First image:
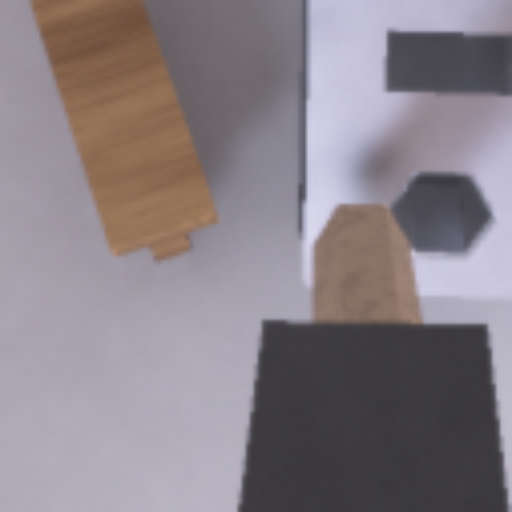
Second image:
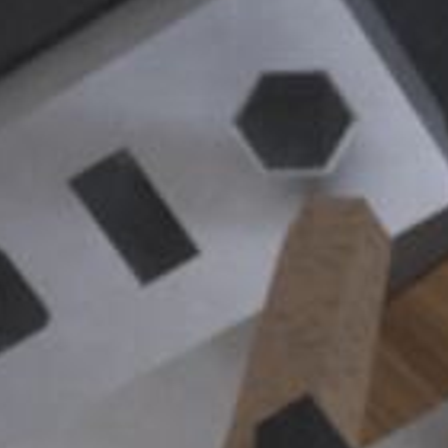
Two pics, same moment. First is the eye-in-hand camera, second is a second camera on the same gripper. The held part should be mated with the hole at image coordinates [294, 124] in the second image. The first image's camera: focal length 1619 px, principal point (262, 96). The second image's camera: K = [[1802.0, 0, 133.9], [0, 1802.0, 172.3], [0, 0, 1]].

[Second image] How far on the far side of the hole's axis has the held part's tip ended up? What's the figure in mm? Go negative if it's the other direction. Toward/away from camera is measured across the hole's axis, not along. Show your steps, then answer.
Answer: The second image: leading end at (337, 236), hole at (294, 124)
The first image: leading end at (361, 242), hole at (441, 216)
Let g be the gap along the axis, d the offset away from the second image's camera, and s the offset to the right in the second image
s ≈ 4.7 mm
In the second image it looks 14.6 mm out along the axis: 0.37 g + 0.93 d - 0.02 s = 14.6
In the first image it looks 3.1 mm out along the axis: 0.46 g - 0.51 d + 0.73 s = 3.1
Solving: g = 11.7 mm, d = 11.2 mm
=> 11.2
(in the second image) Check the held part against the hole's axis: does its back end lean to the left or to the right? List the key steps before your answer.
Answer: Leading end at (337, 236)
30 mm back along its center line: (310, 359)
If it were straight, that would be at (347, 350)
The difference has a component of 38.0 px to the left
At about 8.92 px/mm, that's 38.0 / 8.92 = 4.3 mm
Its back end leans asin(4.3 / 30) = 8° that way, so its leading end points to the right
=> left
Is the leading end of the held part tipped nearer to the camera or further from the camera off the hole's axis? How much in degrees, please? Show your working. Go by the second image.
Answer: If it were straight, the held part would be seen about 25° from end-on
It's seen about 28° from end-on
Its back end leans 28 - 25 = 3° further from the camera, so its leading end points nearer to the camera
=> nearer, 3°
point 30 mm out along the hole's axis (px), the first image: (449, 317)
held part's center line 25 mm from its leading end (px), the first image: (366, 308)
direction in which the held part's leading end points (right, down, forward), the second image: [0.20, -0.43, 0.88]
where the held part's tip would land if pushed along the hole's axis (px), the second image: (334, 199)
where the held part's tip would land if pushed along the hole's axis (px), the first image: (362, 206)
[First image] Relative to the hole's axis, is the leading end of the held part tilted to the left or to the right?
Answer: left
